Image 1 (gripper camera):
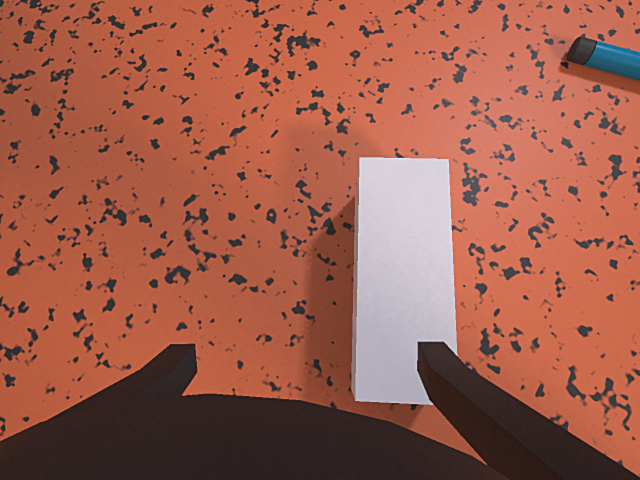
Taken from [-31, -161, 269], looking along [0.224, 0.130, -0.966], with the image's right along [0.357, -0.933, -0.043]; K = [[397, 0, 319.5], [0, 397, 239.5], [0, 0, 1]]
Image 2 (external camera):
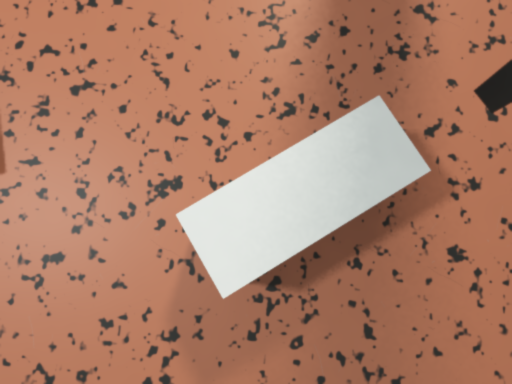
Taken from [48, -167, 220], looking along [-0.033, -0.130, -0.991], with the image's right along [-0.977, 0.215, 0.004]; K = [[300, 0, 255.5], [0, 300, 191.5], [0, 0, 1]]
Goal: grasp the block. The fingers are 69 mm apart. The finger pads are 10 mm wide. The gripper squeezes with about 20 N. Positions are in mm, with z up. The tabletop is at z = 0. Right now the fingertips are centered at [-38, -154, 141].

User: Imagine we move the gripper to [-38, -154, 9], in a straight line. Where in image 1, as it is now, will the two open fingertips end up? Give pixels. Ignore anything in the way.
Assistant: [267, 351] and [376, 350]

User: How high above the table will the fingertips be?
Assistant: 9 mm

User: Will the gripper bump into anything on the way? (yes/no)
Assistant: yes

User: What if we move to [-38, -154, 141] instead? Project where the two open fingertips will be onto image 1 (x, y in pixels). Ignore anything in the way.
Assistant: [196, 357] and [417, 355]

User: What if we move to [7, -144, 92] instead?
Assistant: [256, 252] and [406, 249]

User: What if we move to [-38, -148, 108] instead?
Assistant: [211, 349] and [386, 348]

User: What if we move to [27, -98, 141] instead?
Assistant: [138, 130] and [324, 125]

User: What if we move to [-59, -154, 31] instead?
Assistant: [246, 387] and [368, 386]

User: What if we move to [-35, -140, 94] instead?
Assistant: [208, 334] and [367, 333]

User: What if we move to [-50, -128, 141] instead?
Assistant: [108, 363] and [325, 361]
